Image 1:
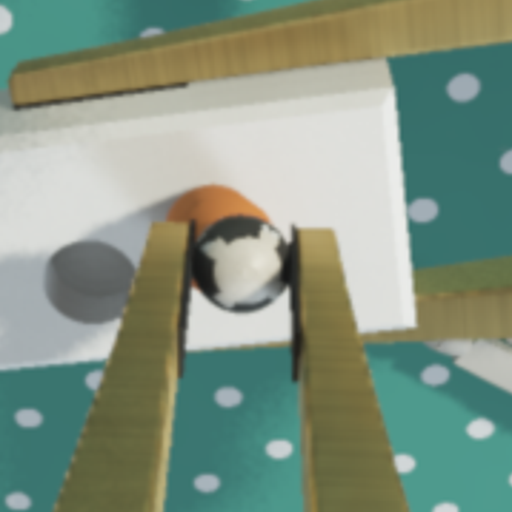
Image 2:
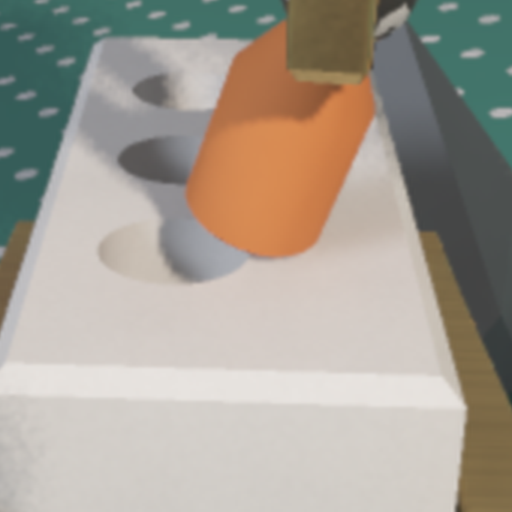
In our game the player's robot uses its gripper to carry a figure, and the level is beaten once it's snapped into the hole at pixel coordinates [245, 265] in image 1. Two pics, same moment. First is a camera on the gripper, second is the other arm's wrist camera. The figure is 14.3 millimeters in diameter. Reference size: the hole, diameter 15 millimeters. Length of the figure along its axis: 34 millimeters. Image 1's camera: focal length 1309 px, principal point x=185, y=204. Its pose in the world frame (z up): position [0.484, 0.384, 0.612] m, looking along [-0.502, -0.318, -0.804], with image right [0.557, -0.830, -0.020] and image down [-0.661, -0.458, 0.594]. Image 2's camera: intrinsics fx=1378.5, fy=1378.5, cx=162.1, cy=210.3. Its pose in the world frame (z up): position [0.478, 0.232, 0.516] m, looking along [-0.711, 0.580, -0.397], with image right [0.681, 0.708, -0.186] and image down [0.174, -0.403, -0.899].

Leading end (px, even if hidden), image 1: x=211, y=231
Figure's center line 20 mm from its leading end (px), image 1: x=232, y=254
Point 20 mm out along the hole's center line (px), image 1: x=243, y=334
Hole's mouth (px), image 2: x=173, y=250
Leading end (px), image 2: x=252, y=212
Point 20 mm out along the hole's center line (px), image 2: x=175, y=55
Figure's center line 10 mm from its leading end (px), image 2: x=284, y=133
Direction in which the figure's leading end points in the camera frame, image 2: [-0.27, 0.76, 0.59]
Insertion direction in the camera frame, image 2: [0.00, 0.91, 0.41]
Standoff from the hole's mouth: 2 mm
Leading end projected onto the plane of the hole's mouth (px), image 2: x=251, y=234
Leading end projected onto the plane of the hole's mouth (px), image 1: x=212, y=223
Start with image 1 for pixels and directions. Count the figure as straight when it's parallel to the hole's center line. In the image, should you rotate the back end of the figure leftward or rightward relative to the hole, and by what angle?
Leftward, 9°
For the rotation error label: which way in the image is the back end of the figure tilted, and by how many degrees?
Right, 9°
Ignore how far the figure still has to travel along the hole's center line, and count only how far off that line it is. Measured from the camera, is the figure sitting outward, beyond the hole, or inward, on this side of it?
Inward
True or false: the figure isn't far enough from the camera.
True
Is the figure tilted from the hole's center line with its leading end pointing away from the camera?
Yes
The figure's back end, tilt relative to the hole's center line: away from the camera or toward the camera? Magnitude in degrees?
Toward, 19°
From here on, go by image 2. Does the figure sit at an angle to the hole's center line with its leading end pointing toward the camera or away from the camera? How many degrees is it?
Away, 13°
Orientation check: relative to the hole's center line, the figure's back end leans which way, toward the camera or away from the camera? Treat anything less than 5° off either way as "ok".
Toward
